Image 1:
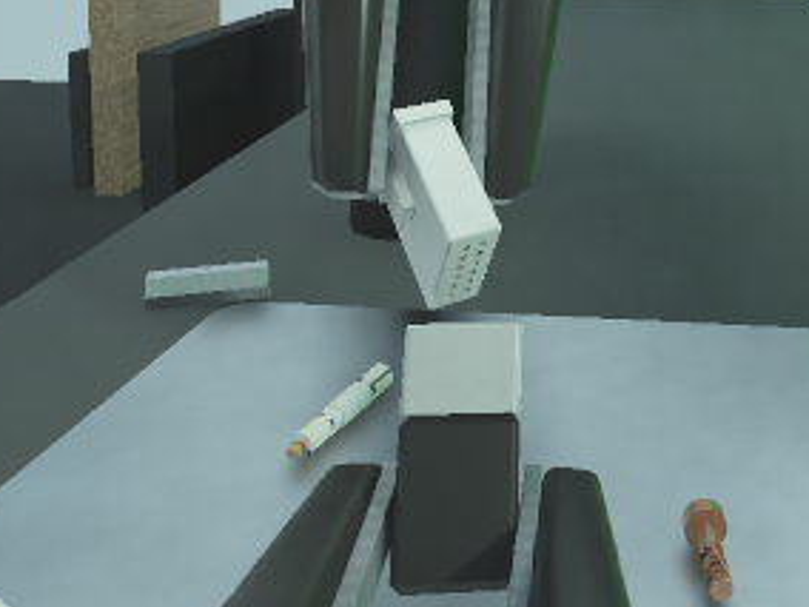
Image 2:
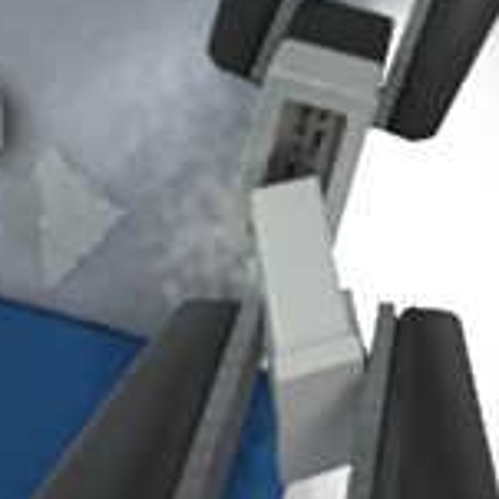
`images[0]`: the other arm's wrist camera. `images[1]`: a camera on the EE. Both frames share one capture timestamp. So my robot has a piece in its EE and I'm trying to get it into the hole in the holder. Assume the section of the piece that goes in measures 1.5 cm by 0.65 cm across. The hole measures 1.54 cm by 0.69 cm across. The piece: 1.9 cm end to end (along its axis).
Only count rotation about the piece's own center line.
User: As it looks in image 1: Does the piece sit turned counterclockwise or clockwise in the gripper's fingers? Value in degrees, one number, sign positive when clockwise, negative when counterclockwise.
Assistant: -2
